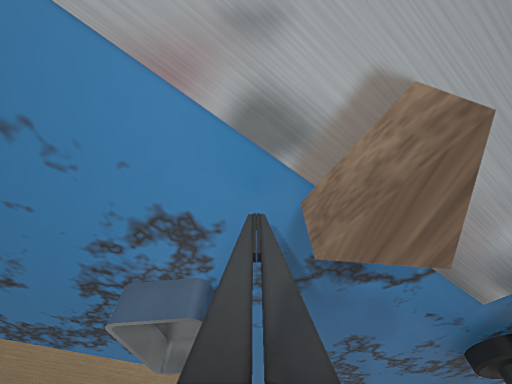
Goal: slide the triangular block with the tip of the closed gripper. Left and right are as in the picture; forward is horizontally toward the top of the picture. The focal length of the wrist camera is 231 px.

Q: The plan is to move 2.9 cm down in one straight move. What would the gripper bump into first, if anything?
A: The table

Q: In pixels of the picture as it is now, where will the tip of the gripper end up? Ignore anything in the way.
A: (256, 190)
